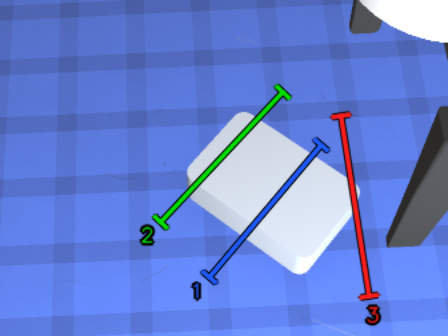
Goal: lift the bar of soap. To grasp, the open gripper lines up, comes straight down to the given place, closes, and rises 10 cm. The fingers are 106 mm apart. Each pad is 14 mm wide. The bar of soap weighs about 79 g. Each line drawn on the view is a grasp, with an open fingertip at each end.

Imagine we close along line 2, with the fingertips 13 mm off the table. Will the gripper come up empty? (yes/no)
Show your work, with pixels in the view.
Open fingertips: [160, 222] and [282, 92]
Way in: clear.
The fingers overlap it by 11 mm from their tips.
Width at the pads: 51 mm
Once gripped, the pads press on it head-on.
Weight: about 79 g
Center of mass: [271, 191], 35 mm horizontally from the middle of where it's gripped
The pads can hold that.
Answer: no
